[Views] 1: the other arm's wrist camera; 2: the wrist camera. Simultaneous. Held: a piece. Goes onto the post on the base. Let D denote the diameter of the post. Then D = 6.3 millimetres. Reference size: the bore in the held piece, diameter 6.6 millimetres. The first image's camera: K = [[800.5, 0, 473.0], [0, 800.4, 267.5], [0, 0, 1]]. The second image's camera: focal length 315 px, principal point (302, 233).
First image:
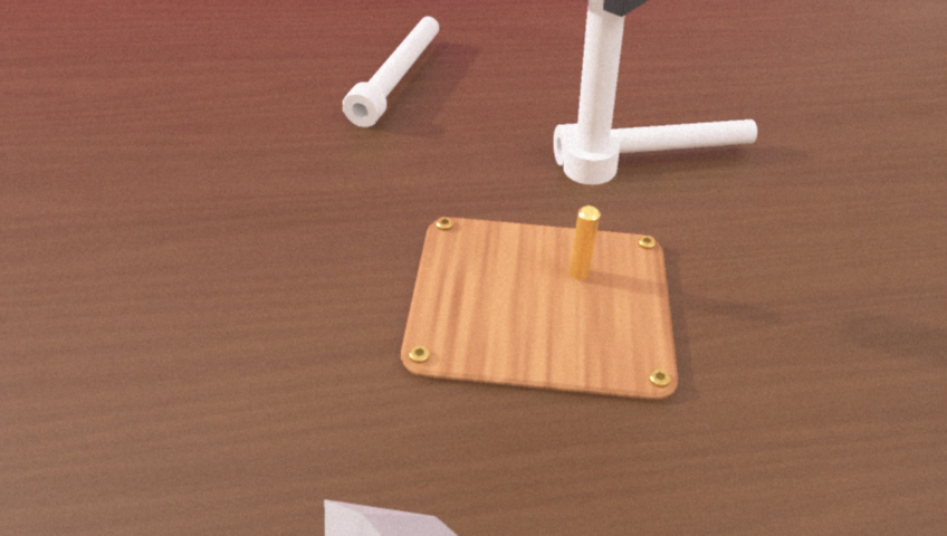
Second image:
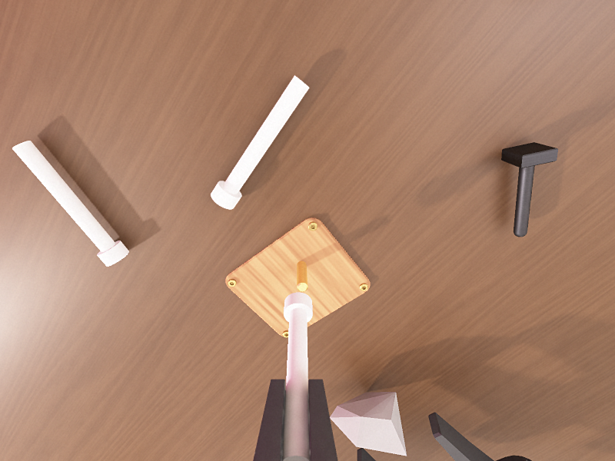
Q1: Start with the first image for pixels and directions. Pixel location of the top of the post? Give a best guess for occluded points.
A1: (589, 211)

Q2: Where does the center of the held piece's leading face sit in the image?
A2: (589, 168)

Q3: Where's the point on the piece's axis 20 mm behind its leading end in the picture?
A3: (596, 107)

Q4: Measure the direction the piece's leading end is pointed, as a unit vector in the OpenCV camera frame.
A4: [0.02, 0.71, 0.70]

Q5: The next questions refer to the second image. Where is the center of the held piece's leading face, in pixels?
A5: (298, 302)

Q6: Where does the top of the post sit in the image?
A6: (302, 287)

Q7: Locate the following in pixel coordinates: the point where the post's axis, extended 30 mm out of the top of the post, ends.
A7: (303, 325)

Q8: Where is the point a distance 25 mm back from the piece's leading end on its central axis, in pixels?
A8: (297, 339)

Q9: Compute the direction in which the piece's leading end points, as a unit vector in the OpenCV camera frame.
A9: [0.00, -0.49, 0.87]

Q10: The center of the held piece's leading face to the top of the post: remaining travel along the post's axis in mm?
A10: 13.5 mm

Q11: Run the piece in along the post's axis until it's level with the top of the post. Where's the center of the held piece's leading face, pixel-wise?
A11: (298, 287)

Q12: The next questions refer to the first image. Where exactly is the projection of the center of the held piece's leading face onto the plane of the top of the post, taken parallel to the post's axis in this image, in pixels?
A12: (583, 206)

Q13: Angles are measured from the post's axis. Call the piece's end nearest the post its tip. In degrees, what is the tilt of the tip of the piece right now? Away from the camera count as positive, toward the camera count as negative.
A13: +2°

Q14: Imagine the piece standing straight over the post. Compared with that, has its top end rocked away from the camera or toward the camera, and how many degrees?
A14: Toward the camera, 2 degrees.

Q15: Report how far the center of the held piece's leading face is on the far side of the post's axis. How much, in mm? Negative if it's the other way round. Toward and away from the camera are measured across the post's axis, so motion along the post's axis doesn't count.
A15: 1.6

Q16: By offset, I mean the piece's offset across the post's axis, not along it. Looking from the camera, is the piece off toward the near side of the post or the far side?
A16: Far side

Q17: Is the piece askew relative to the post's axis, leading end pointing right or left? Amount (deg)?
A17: 3° right
